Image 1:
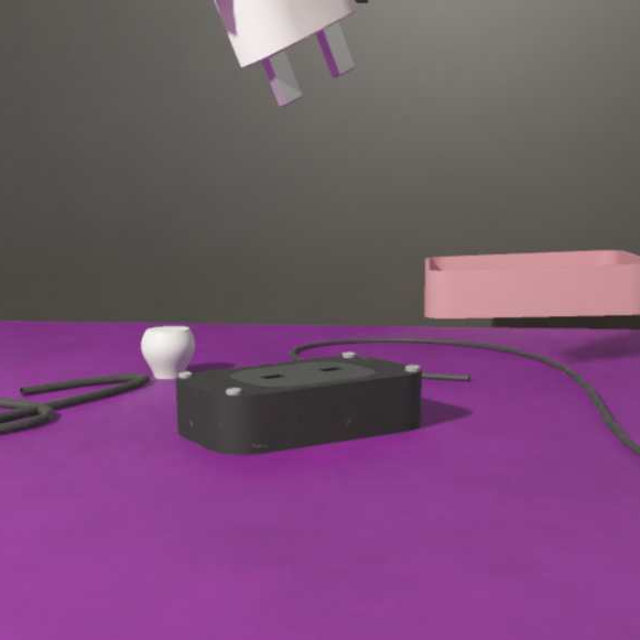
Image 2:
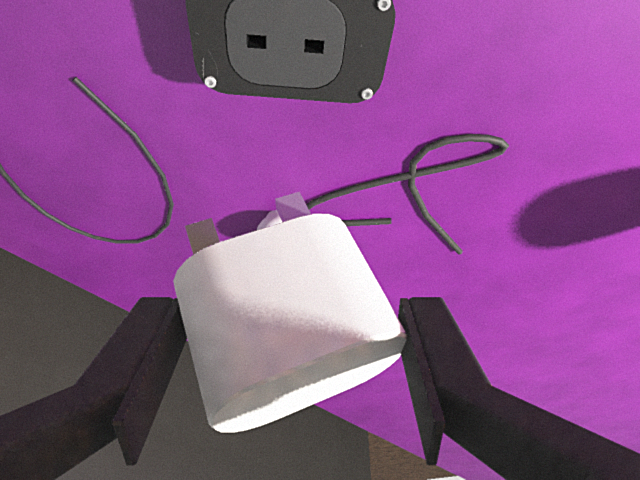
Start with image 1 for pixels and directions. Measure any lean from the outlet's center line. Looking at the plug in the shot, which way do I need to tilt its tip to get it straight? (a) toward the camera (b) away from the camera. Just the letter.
a

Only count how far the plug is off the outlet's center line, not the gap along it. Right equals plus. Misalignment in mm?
5.8 mm

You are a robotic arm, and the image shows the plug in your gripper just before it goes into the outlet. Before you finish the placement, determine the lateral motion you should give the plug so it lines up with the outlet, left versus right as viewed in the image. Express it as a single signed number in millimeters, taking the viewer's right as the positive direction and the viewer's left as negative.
-5.8 mm

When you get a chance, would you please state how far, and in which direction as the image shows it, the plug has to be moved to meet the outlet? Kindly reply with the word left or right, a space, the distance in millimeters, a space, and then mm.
left 5.8 mm

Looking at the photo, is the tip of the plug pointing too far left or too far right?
It's pointing too far right.

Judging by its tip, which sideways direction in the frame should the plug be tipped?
Left

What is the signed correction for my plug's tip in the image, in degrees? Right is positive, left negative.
-20°
